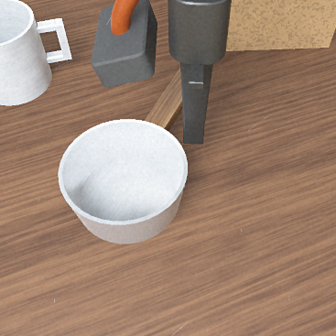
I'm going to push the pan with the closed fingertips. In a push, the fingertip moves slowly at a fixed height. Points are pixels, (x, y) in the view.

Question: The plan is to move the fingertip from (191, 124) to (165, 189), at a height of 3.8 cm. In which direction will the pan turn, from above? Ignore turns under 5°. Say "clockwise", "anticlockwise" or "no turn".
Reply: clockwise
